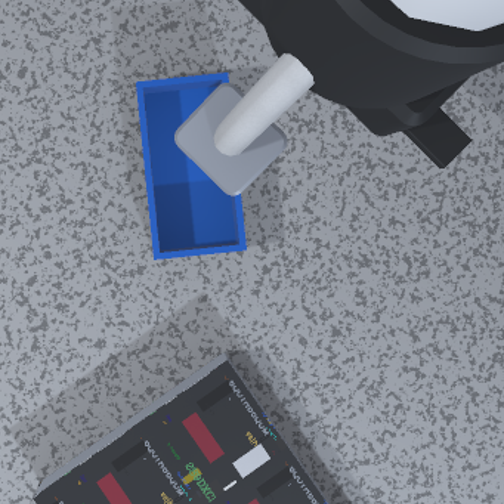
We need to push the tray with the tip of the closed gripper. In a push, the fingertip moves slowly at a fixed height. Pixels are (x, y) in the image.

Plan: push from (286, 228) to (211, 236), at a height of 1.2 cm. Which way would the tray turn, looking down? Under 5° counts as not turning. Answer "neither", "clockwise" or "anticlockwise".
clockwise
